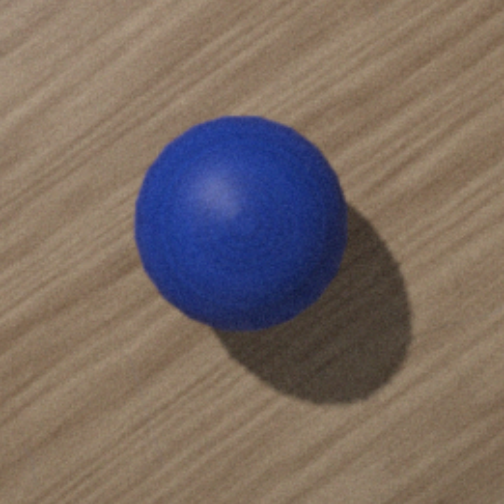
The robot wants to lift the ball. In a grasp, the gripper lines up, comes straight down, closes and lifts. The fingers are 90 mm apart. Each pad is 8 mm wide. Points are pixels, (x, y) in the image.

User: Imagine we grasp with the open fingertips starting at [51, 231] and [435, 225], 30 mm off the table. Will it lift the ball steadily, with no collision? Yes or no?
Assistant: Yes
